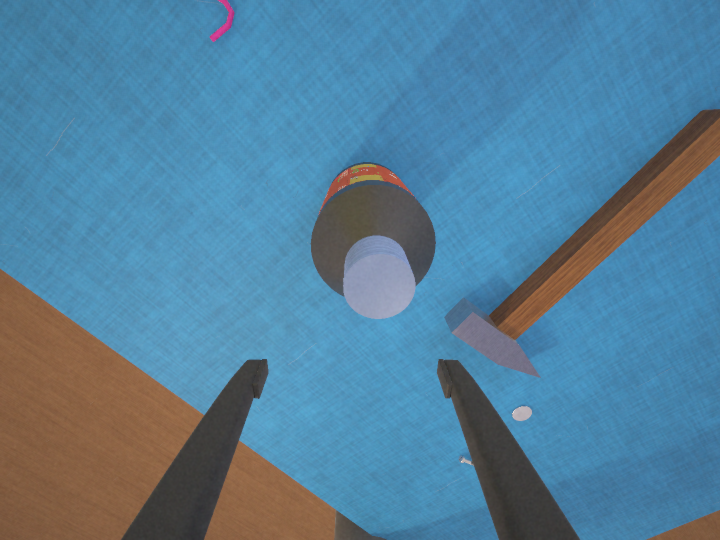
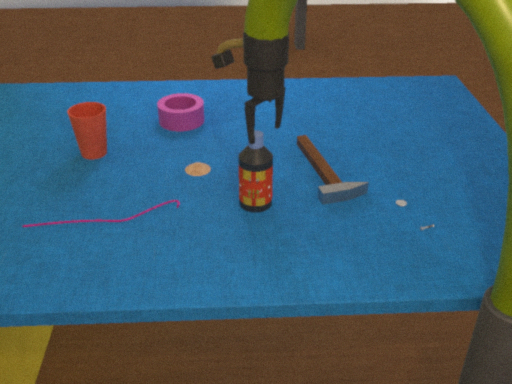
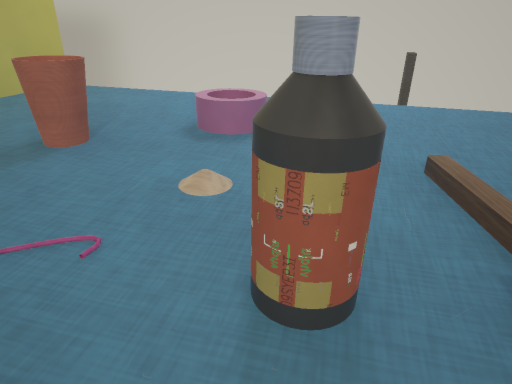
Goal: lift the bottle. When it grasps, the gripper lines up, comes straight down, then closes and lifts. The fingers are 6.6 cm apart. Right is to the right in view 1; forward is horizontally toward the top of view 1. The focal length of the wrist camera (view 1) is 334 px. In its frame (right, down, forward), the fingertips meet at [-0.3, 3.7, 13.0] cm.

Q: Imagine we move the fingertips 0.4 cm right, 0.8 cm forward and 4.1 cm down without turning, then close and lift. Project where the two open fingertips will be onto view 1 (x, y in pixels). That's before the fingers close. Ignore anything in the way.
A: [294, 296] and [428, 297]

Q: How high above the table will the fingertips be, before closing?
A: 12.0 cm

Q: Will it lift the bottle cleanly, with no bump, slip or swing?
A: No.
